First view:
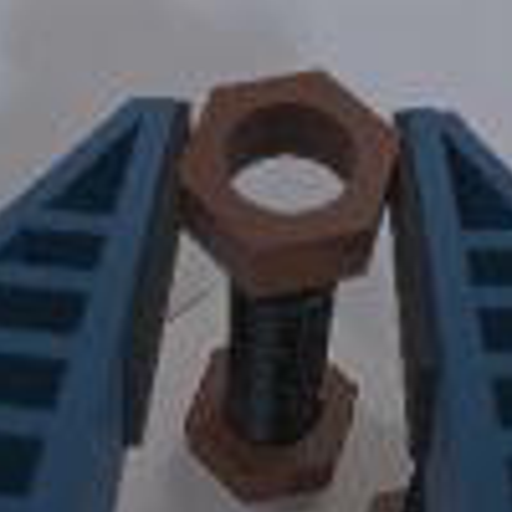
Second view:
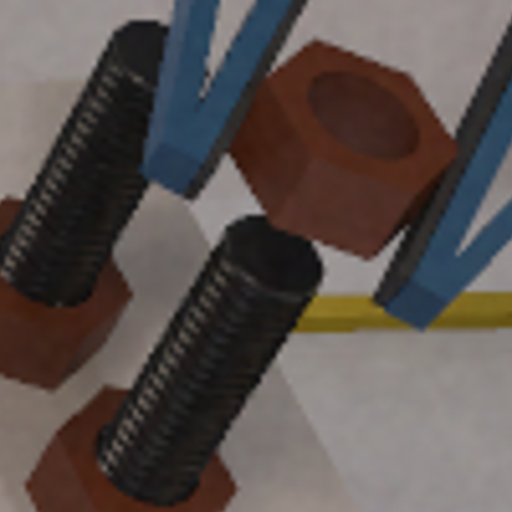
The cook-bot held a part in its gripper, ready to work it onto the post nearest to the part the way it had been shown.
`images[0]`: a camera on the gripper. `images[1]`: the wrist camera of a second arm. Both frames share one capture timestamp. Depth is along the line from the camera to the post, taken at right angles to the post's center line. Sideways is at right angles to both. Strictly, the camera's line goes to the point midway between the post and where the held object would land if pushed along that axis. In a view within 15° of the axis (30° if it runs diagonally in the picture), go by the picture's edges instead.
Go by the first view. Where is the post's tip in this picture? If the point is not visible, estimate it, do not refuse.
(284,263)
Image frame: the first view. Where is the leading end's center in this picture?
(287,208)
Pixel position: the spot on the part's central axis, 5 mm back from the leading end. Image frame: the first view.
(288,178)
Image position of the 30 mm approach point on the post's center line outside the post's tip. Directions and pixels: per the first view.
(299,55)
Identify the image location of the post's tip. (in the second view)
(275,253)
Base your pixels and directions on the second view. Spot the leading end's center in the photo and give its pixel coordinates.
(319,184)
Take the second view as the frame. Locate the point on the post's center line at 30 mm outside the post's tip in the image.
(422,15)
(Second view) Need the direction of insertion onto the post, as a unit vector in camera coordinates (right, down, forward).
[-0.41, 0.67, 0.62]
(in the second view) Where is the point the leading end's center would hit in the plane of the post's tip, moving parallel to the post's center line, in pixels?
(276,253)
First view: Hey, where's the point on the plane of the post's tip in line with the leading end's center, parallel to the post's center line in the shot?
(283,263)
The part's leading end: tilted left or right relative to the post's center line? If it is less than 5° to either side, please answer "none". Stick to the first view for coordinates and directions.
none
